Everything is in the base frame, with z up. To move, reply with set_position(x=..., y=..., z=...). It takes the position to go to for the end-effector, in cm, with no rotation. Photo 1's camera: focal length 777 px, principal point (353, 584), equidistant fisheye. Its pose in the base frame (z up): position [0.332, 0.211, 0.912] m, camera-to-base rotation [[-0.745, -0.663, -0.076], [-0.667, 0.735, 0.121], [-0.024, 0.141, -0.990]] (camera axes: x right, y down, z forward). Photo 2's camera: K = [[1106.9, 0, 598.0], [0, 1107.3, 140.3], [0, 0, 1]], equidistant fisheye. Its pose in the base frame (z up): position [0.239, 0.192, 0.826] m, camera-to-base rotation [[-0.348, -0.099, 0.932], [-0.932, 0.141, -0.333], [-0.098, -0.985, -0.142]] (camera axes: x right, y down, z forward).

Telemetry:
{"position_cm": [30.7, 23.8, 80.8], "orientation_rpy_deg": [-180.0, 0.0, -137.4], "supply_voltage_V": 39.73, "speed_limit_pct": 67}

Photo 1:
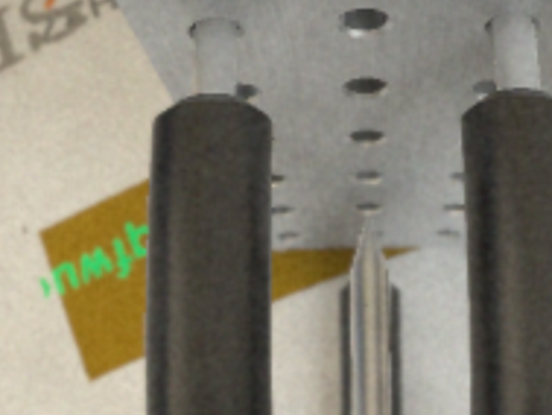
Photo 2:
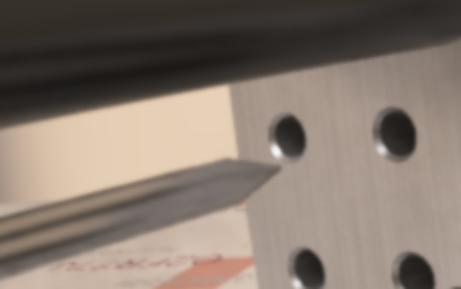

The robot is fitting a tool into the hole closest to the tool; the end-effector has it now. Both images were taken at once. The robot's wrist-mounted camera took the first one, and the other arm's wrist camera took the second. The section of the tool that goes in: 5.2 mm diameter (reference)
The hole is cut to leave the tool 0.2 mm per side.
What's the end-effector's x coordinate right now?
30.7 cm
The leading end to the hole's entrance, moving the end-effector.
set_position(x=32.1, y=22.3, z=80.8)
